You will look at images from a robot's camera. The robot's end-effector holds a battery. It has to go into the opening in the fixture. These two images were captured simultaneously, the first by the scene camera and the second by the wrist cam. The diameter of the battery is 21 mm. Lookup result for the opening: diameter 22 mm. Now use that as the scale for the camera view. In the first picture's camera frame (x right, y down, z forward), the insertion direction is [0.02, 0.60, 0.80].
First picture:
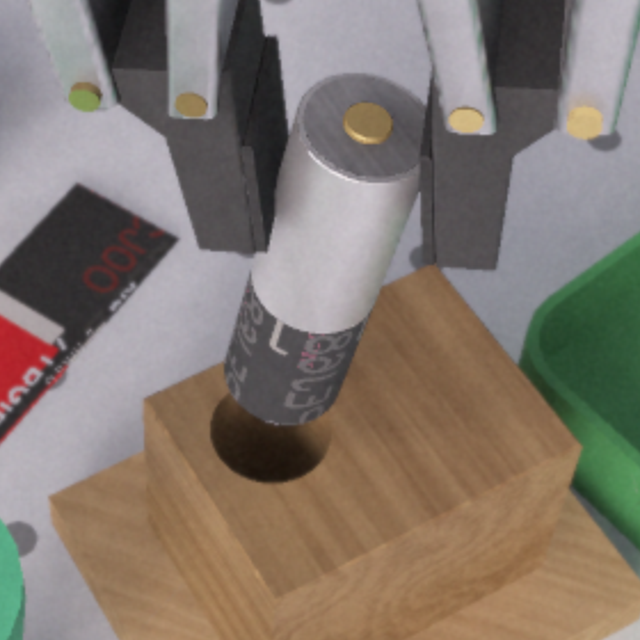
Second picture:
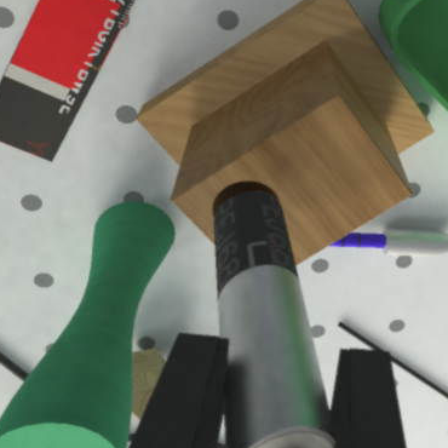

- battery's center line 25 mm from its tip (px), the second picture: x=258, y=283
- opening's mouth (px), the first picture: x=270, y=430
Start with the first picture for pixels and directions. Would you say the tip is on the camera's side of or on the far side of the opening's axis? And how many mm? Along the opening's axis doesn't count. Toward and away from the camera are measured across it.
4.9 mm to the far side
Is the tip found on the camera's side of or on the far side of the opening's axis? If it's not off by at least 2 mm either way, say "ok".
far side
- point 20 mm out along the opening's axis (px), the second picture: x=243, y=253
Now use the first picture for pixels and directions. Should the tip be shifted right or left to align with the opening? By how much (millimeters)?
1.4 mm left
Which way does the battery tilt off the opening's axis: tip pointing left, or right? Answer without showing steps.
left
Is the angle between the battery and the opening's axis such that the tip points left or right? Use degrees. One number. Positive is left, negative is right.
+8
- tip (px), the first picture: x=282, y=374
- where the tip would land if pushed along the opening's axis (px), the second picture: x=250, y=196
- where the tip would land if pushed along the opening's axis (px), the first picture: x=279, y=408
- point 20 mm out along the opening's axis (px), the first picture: x=274, y=369
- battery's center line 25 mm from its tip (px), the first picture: x=308, y=296
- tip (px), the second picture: x=249, y=219
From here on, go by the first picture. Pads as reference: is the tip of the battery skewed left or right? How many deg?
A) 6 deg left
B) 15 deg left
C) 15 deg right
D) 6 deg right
B
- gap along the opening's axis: 11.2 mm
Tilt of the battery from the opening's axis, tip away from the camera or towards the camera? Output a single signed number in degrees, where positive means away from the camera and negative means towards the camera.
+1
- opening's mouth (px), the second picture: x=246, y=209
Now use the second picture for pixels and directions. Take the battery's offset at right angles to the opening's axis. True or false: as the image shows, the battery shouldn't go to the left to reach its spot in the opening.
False
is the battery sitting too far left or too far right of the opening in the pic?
too far right
